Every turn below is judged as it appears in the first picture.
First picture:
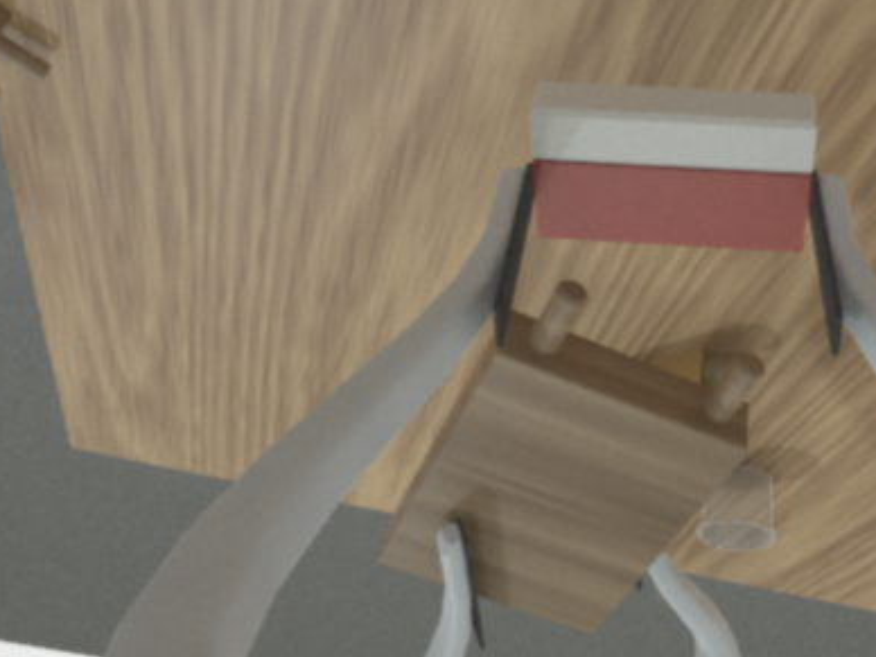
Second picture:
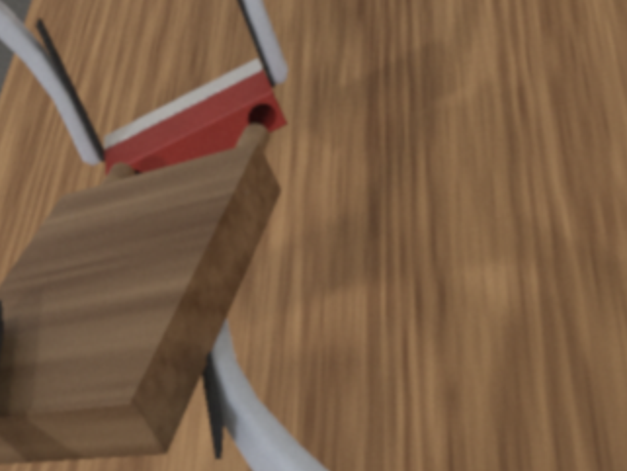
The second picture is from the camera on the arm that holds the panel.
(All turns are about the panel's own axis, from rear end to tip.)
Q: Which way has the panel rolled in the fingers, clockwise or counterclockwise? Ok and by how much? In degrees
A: Clockwise, 30°

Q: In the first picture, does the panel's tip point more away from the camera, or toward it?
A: Toward
